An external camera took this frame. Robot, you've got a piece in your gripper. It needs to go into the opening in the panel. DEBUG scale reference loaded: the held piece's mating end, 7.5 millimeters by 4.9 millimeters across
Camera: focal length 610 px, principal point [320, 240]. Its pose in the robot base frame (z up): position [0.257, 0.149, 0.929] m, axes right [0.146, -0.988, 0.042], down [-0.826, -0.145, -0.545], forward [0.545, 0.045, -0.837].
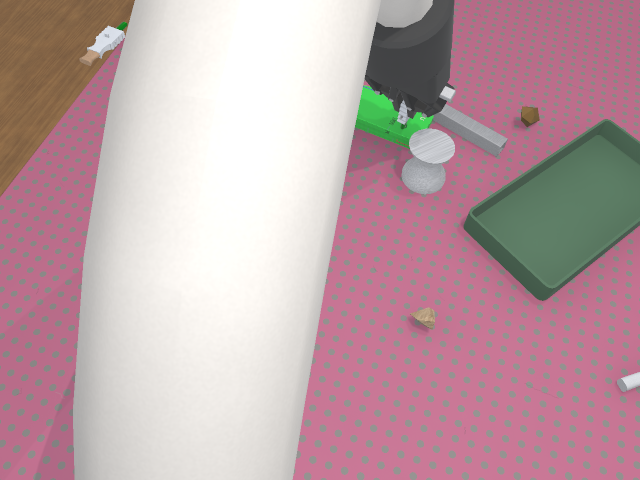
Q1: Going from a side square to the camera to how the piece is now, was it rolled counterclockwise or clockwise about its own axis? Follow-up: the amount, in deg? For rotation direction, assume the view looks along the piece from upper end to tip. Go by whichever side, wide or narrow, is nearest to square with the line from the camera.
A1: Unclear from this view: probably between 43.0° clockwise and 1.0° clockwise. A closer look or another angle would help.
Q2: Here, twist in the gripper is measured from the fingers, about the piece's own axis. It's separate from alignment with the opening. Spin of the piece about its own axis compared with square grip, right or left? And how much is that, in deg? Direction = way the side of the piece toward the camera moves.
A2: Can't tell exactly from this view: probably between 12.0° left and 30.0° right. A closer look or another angle would help.
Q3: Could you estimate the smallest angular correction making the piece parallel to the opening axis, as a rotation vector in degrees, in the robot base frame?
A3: [-1, 2, 0]
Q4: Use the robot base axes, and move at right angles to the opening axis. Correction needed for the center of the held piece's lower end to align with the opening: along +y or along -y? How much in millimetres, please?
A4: -y, 1 mm
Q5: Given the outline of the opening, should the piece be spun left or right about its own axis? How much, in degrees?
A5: Can't tell exactly from this view: somewhere between 7.0° left and 36.0° right. A closer look or another angle would help.
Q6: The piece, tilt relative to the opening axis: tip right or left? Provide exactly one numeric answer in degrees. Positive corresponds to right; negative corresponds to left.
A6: -1.1
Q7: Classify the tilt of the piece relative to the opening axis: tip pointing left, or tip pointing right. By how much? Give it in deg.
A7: Left, 1.1°
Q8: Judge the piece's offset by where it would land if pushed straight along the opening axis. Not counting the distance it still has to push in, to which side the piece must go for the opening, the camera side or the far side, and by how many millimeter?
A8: To the far side, 3 mm.
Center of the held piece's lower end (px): [402, 127]
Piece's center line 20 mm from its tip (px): [406, 113]
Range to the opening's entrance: 61.7 cm
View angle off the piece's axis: 42.3°
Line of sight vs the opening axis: 44.7°
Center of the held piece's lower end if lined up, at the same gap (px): [404, 125]
